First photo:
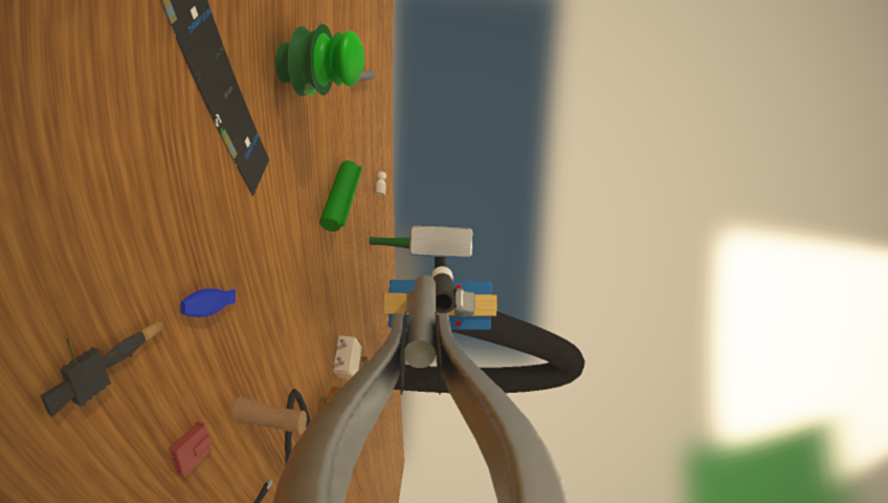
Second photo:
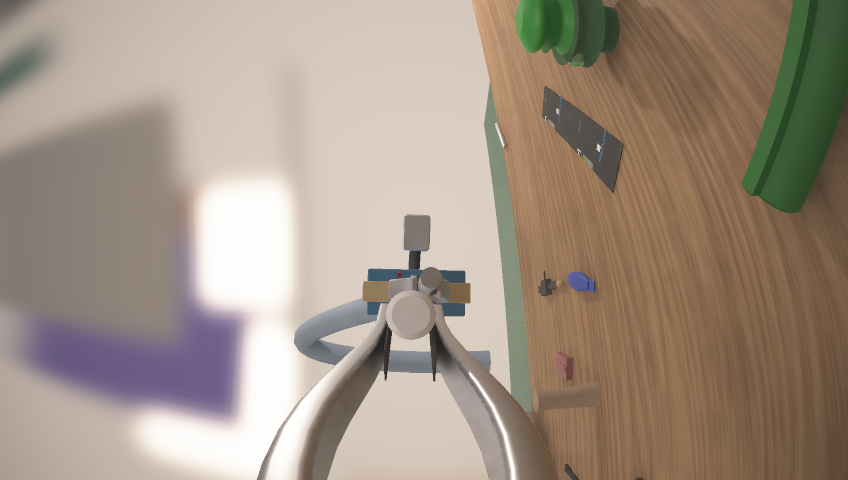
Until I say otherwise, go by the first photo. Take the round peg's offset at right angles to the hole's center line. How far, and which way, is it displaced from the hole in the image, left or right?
10 mm left
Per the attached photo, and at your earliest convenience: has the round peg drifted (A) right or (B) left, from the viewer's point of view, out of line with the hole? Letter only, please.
B
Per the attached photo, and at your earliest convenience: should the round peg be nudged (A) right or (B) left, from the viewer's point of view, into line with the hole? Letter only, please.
A
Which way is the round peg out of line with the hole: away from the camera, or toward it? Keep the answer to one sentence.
It is out of line toward the camera.
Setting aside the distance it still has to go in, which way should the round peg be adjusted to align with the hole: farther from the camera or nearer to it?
Farther
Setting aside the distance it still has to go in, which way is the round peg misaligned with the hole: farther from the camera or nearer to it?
Nearer
